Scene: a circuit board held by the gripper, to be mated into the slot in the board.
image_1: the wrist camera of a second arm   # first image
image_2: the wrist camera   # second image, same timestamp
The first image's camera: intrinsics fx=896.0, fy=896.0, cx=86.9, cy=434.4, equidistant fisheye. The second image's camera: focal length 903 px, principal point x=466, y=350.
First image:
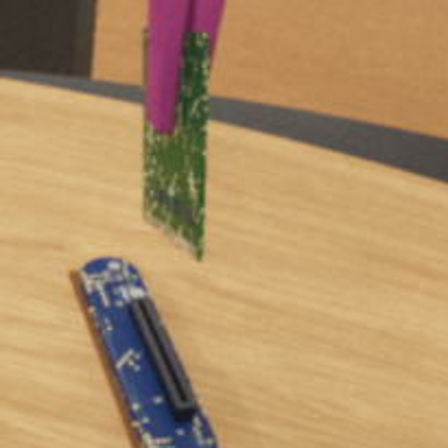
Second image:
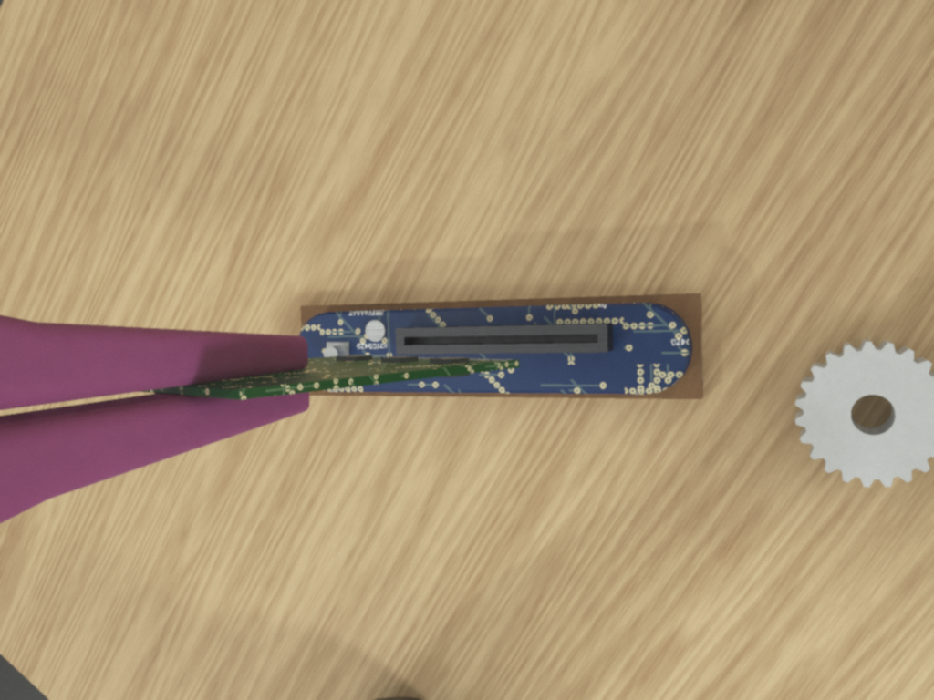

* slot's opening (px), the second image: x=496, y=339
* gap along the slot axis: 0.0465 m
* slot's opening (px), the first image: x=161, y=348
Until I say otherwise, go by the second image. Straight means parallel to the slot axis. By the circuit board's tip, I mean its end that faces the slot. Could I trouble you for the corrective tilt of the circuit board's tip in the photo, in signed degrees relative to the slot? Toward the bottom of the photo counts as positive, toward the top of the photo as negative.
-3°
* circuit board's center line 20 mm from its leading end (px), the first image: x=171, y=178
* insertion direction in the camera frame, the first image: [-0.07, 0.69, 0.72]
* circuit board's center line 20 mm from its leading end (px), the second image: x=355, y=367
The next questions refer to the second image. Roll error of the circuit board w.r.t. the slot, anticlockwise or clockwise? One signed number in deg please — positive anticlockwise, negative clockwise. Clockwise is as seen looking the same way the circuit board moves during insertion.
0
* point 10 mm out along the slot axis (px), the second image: x=484, y=341
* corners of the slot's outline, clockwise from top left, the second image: x=404, y=337, x=597, y=333, x=597, y=342, x=404, y=345
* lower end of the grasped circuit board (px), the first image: x=170, y=238
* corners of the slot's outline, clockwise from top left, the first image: x=136, y=301, x=142, y=300, x=188, y=401, x=182, y=402
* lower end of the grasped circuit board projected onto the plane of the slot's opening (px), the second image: x=493, y=348
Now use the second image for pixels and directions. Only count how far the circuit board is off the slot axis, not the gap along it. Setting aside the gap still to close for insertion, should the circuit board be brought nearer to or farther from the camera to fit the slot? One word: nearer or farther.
nearer
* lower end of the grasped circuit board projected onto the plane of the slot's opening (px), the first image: x=154, y=346
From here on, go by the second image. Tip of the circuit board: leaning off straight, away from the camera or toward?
Toward
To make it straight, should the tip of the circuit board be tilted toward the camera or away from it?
The tip should be tilted 19° away from the camera.
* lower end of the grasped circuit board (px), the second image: x=422, y=361
